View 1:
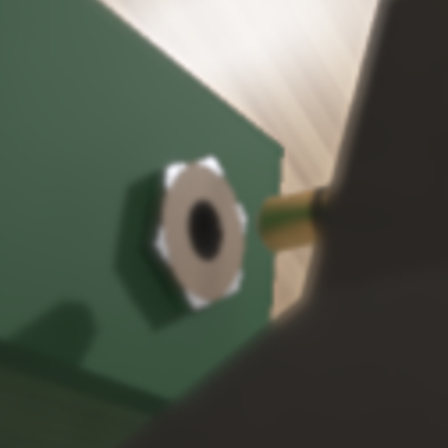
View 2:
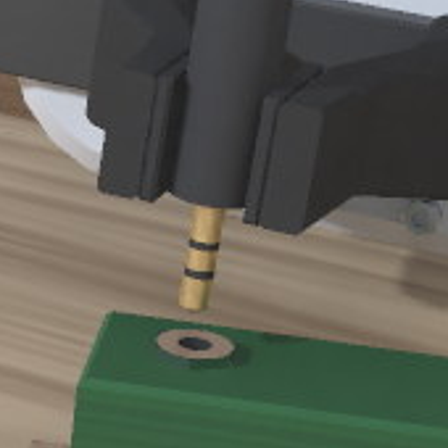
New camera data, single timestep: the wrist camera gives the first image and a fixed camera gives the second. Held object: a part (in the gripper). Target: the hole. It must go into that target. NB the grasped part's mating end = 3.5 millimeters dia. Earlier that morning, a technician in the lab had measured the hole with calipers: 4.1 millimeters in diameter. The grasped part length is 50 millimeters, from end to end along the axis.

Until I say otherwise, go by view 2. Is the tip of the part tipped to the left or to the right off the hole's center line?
Left
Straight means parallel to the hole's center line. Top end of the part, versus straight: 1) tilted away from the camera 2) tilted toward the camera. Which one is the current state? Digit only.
1
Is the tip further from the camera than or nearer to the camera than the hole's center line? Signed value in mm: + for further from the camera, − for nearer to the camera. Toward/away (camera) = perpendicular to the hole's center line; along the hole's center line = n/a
0.5
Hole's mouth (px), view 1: (204, 230)
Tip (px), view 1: (267, 226)
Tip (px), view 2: (192, 308)
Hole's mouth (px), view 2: (194, 344)
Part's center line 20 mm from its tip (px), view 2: (221, 144)
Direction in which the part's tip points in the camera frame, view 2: [-0.09, 0.91, 0.40]
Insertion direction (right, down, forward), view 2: [-0.04, 0.90, 0.43]
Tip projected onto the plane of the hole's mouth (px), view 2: (188, 341)
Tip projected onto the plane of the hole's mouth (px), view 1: (210, 240)
